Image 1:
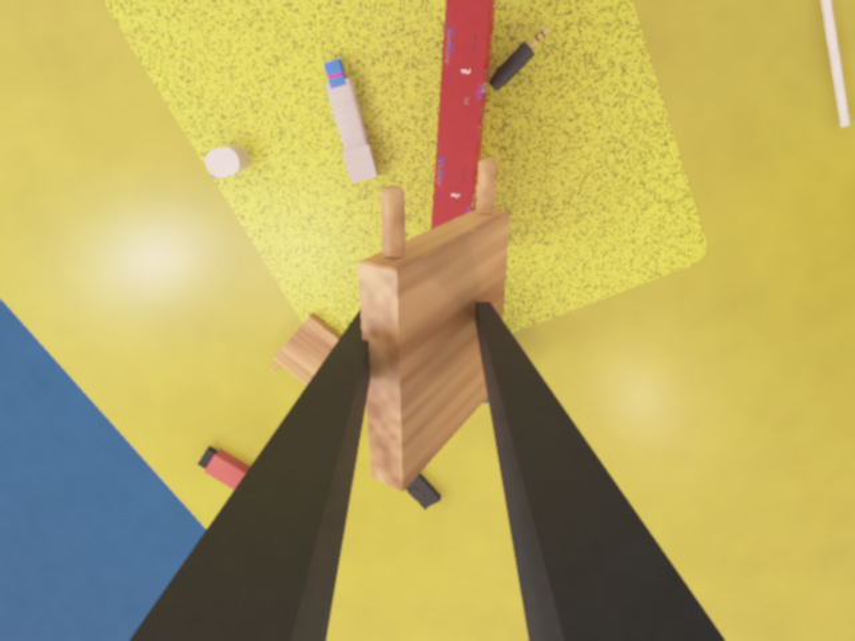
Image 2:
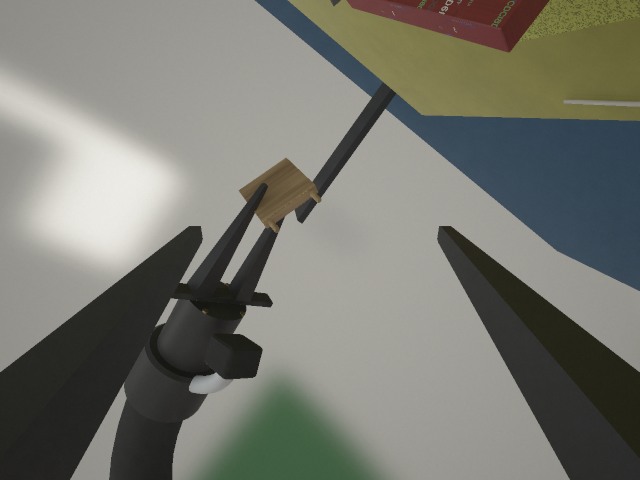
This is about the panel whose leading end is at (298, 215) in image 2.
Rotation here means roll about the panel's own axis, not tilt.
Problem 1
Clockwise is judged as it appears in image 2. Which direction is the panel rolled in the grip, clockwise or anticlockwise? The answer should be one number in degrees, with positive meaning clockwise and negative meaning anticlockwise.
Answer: 32

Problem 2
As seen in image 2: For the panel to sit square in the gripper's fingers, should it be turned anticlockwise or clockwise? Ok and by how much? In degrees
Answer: anticlockwise, 32 degrees
